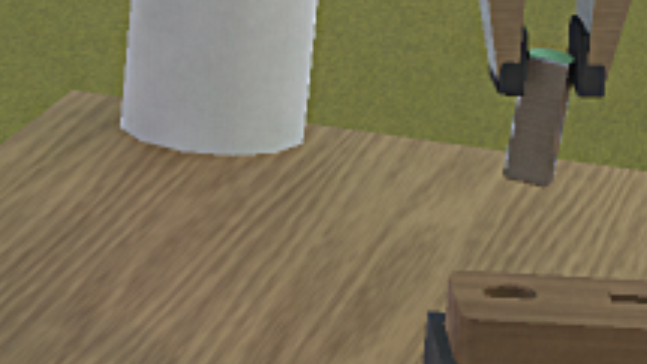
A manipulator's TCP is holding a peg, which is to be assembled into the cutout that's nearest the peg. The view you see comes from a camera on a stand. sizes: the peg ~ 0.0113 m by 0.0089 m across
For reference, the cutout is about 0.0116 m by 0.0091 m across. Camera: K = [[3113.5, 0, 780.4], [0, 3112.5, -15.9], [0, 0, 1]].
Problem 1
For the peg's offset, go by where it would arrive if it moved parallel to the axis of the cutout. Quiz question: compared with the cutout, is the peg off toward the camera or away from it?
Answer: Away from it
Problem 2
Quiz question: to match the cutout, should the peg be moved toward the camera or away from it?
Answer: Toward it
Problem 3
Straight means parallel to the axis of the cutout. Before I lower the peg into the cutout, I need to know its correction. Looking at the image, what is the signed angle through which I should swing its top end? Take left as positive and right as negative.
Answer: 5°
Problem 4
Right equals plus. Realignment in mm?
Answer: -1 mm
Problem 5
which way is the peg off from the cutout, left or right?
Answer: right
